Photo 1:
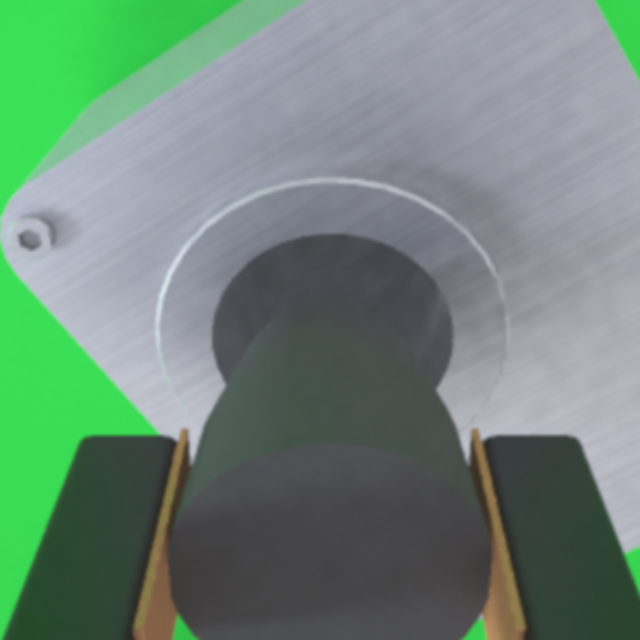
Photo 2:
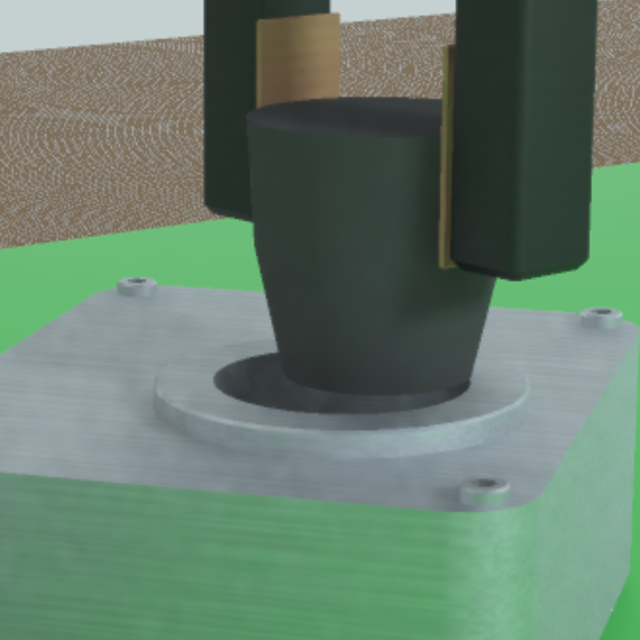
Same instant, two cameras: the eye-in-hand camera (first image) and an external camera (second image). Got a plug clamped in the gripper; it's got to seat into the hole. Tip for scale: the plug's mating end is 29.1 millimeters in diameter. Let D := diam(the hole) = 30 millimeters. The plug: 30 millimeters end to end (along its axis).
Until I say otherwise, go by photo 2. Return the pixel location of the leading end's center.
(377, 371)

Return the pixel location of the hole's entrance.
(341, 379)

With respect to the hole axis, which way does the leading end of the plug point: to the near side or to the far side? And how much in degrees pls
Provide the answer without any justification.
0°

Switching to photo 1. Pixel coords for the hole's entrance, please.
(332, 341)

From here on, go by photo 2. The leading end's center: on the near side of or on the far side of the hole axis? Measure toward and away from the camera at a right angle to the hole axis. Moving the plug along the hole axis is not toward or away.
Far side

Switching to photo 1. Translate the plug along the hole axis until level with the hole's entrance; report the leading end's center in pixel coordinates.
(329, 377)

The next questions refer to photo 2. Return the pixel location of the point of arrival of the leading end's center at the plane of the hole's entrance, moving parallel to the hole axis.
(377, 372)

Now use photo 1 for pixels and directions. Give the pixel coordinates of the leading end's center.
(329, 378)

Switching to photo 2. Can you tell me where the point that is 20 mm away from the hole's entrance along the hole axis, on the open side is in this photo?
(343, 211)
